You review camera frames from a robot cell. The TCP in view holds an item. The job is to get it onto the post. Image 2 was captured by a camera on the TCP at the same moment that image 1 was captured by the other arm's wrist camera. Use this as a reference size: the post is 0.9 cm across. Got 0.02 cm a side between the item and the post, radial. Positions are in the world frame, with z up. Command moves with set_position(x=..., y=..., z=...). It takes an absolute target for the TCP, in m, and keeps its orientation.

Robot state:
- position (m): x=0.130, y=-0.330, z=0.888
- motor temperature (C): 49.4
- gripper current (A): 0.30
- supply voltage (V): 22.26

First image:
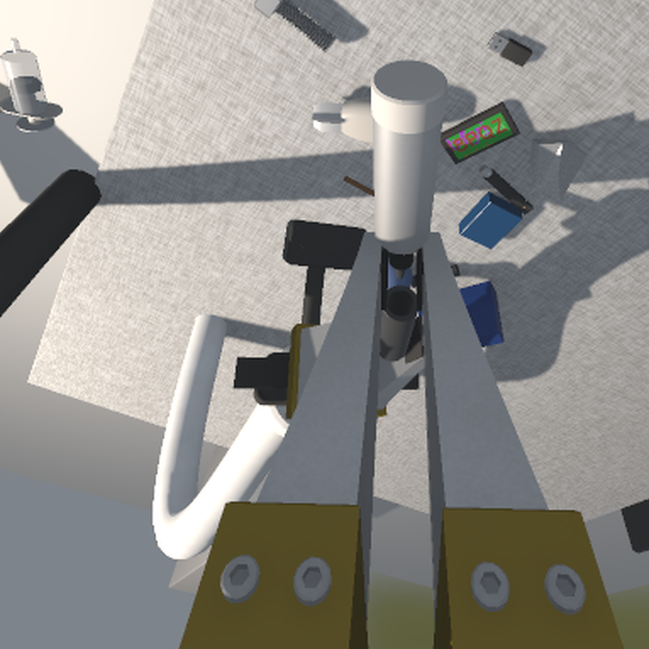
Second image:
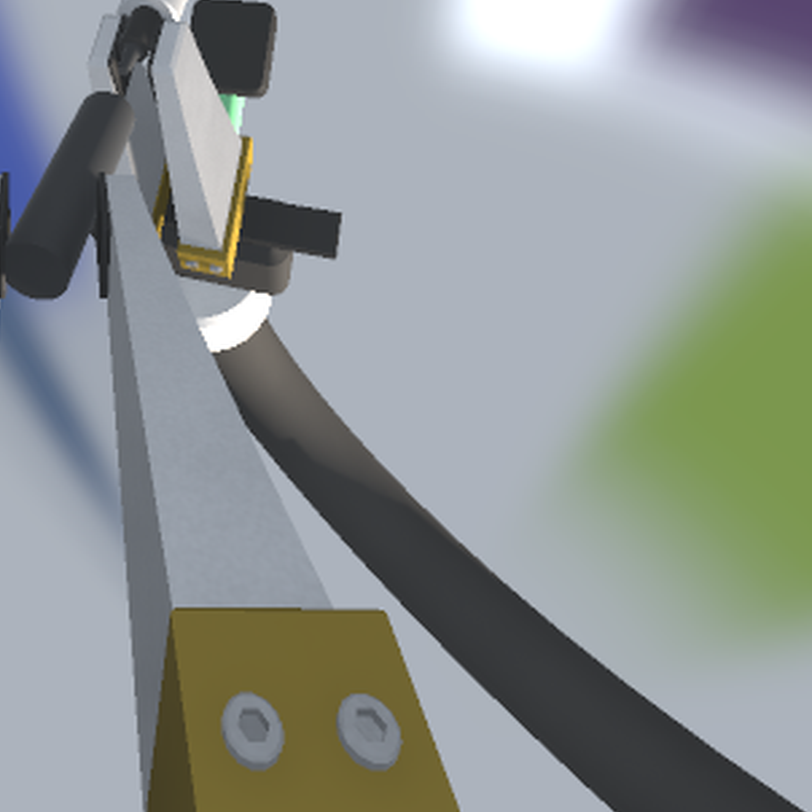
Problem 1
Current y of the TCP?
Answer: -0.330
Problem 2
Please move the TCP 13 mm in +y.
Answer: set_position(x=0.130, y=-0.317, z=0.888)
